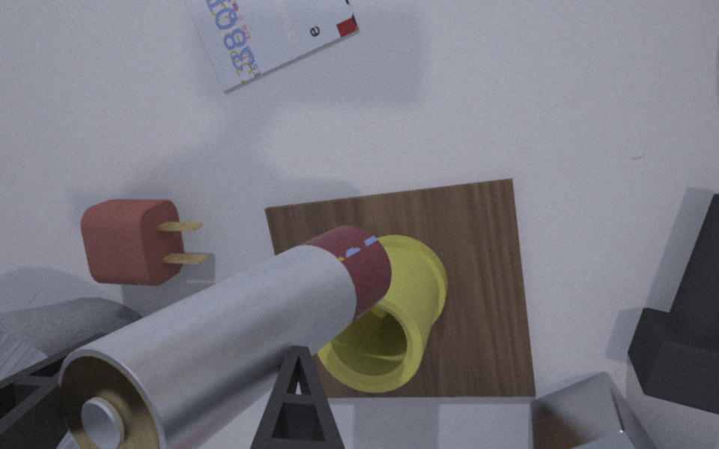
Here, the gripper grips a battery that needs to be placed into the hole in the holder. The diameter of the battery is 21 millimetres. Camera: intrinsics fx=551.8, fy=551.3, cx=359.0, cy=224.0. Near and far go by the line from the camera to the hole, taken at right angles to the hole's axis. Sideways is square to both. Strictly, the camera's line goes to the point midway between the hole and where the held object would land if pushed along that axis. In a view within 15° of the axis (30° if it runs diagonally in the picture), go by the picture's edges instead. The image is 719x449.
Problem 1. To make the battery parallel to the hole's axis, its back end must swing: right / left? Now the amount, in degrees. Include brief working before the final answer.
Tip at (353, 267)
50 mm back along its center line: (210, 356)
If it were straight, that would be at (269, 378)
The difference has a component of 64.5 px left
At about 6.12 px/mm, that's 64.5 / 6.12 = 10.5 mm
Its back end leans asin(10.5 / 50) = 12° that way, so its tip points right
Answer: 12 degrees right

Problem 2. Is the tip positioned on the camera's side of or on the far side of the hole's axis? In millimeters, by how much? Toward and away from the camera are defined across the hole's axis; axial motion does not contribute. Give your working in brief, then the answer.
Tip at (353, 267), hole at (366, 344)
Gap along the axis ≈ 15.2 mm
Pushed straight in, it lands at (368, 247)
Its miss has a component of 83.8 px towards the camera
Scale that way ≈ 3.21 px/mm
Offset = 83.8 / 3.21 = 26.1 mm
Answer: 26.1 mm to the camera's side
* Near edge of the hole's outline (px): (385, 314)
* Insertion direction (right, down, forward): [0.25, -0.28, 0.92]
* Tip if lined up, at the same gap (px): (352, 372)
